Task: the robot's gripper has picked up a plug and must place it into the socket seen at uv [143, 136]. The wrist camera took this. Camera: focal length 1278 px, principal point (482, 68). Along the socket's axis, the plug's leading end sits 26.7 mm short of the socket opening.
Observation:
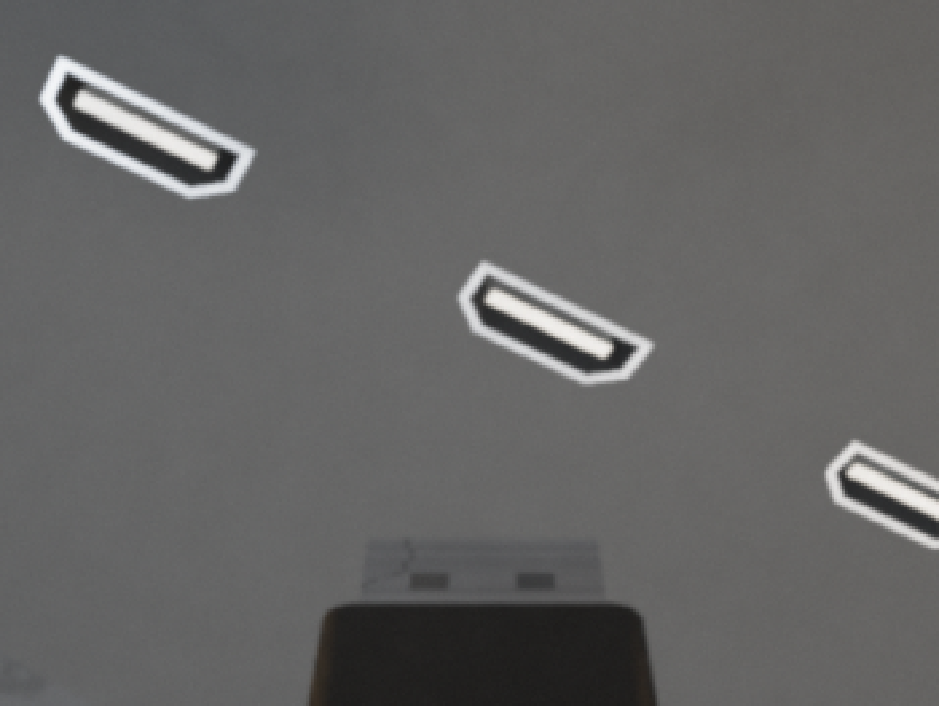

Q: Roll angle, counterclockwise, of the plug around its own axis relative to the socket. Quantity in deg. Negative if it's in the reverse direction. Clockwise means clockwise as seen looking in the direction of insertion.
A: +29
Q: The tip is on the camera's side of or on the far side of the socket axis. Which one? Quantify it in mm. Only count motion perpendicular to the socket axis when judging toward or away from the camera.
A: Far side, 6.3 mm
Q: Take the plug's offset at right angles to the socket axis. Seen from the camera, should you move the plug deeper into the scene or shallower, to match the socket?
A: Shallower
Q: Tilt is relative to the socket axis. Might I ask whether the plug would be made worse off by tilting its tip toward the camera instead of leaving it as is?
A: No
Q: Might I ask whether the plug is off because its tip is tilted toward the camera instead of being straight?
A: No
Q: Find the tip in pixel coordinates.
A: (482, 567)
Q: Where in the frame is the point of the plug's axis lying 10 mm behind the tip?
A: (482, 686)
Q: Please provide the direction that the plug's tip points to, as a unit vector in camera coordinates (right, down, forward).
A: [0.00, -0.27, 0.96]
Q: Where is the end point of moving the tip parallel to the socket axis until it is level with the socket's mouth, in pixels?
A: (498, 300)
